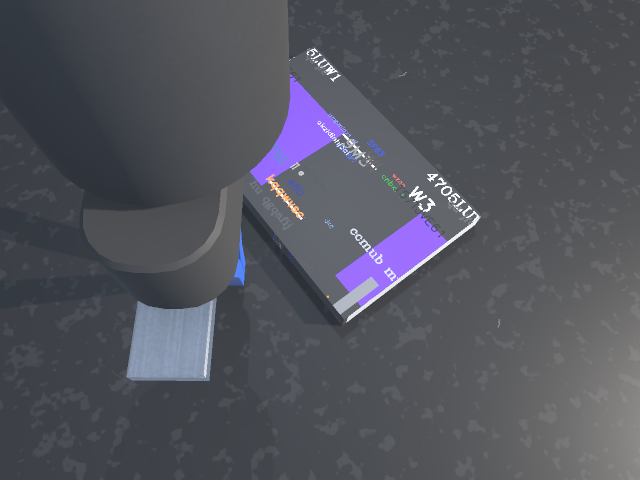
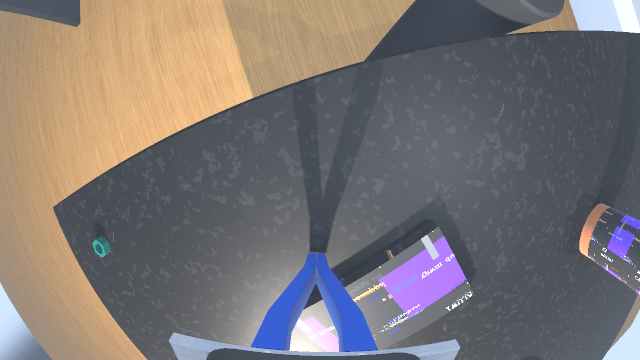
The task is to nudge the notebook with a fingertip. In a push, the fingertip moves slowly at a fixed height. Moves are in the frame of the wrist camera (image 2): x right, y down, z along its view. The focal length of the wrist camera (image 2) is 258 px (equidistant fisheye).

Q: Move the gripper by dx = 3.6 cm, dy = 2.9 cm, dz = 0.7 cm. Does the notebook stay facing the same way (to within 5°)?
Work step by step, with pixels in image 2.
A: The push goes from (316, 261) to (365, 294).
In image 2, it goes mostly right.
The center of mass is at (385, 306).
The push's line passes through the center of mass.
Pushing right, through the center of mass, slides it with almost no turn.
Answer: Yes.
